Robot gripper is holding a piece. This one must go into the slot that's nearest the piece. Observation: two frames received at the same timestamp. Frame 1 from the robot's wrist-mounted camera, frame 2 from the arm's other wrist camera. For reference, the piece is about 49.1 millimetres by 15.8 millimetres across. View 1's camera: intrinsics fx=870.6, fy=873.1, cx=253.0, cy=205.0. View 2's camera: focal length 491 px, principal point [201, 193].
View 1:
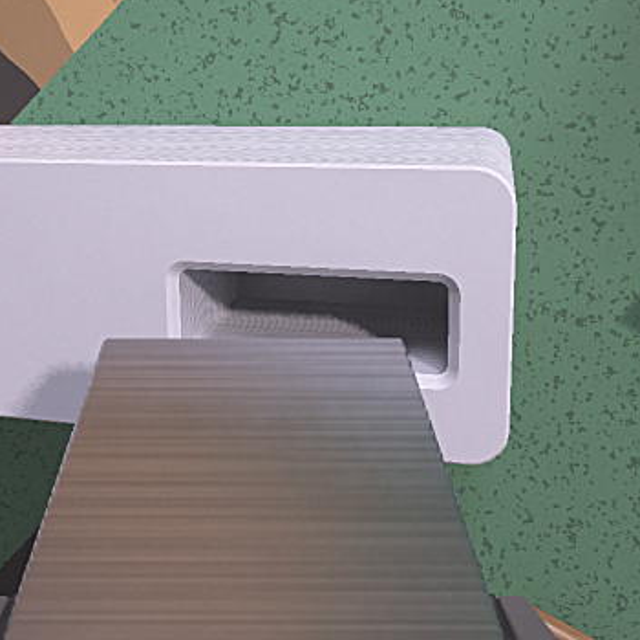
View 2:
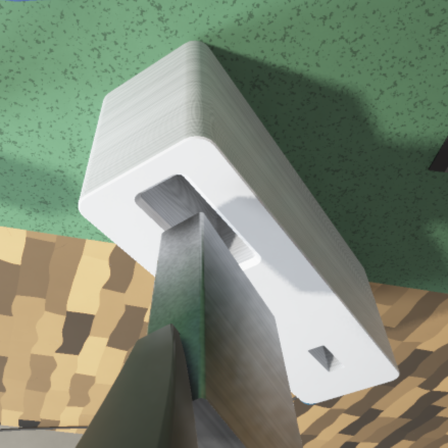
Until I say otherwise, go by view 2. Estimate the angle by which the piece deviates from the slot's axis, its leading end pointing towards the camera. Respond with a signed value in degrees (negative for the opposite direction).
-17
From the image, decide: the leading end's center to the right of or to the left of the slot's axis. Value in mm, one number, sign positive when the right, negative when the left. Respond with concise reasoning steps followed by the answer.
Leading end at [220, 278], slot at [201, 231]
Gap along the axis ≈ 19.6 mm
Pushed straight in, it lands at [217, 235]
Its miss has a component of 16.1 px to the right
Scale that way ≈ 2.78 px/mm
Offset = 16.1 / 2.78 = 5.8 mm
=> 5.8
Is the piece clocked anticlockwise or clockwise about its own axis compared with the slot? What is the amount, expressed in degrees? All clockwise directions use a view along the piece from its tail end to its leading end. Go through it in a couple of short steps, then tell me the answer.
Across its leading end, its midline runs from [200, 288] to [241, 267]
Matched to the slot, that would run from [200, 289] to [240, 267]
So it's rolled about 2° clockwise
=> Clockwise, 2 deg
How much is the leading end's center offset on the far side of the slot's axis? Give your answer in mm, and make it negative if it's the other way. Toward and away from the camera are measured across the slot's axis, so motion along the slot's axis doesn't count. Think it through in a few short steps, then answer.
View 2: leading end at [220, 278], slot at [201, 231]
View 1: leading end at [253, 381], slot at [306, 323]
Let g be the gap along the axis, d the offset away from view 2's camera, and s the offset to the right in view 2
s ≈ 5.8 mm
In view 2 it looks 15.6 mm out along the axis: 0.72 g + 0.69 d - 0.02 s = 15.6
In view 1 it looks -2.1 mm across the axis (right is positive): -1.0 d + 0.02 s = -2.1
Solving: g = 19.7 mm, d = 2.2 mm
=> 2.2
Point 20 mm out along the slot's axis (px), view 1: [281, 362]
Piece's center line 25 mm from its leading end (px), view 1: [253, 476]
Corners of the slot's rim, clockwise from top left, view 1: [174, 271], [448, 285], [447, 379], [178, 358]
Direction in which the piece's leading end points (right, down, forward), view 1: [0.00, -0.33, 0.94]
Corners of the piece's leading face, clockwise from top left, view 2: [159, 233], [202, 210], [276, 319], [236, 337]
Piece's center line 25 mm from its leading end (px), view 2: [223, 328]
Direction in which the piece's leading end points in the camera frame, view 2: [0.00, -0.42, 0.91]
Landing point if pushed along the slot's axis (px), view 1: [281, 341]
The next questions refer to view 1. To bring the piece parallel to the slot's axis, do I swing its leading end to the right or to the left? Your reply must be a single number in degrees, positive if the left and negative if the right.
-15
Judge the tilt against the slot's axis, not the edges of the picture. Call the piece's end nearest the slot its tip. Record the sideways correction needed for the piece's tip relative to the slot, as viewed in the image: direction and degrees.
Right, 15°
